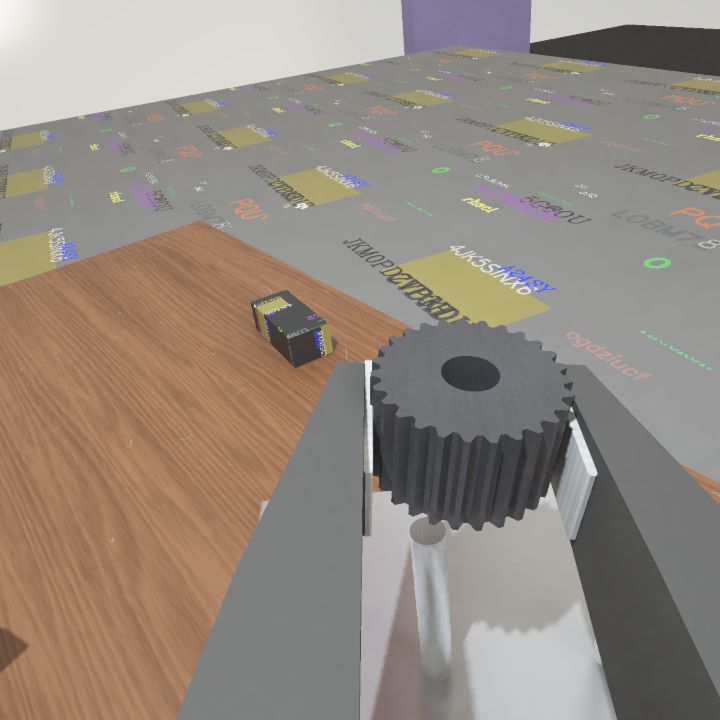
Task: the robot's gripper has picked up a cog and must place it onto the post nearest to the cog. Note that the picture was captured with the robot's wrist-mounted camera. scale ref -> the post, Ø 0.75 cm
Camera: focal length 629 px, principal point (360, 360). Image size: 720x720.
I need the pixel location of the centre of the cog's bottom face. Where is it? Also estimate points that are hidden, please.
(458, 458)

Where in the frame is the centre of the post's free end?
(427, 530)

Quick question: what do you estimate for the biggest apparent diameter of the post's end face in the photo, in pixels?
36

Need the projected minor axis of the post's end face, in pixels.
28

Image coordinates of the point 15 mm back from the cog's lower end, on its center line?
(467, 397)

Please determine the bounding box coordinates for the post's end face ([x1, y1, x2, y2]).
[409, 517, 445, 545]

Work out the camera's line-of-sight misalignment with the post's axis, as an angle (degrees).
41

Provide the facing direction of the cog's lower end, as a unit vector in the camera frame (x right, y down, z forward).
[0.00, 0.81, 0.59]

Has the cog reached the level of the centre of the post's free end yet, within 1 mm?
no

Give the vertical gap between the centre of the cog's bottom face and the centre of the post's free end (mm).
19.7

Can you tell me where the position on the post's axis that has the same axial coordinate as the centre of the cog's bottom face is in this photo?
(422, 460)

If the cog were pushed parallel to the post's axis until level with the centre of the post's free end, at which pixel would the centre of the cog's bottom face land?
(460, 529)

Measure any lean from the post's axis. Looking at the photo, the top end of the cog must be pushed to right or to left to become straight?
left

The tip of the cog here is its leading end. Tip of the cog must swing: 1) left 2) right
2

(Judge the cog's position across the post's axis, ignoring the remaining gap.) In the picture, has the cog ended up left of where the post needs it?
No

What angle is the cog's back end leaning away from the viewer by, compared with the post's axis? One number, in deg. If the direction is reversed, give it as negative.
-3

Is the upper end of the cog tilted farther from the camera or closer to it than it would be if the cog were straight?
closer
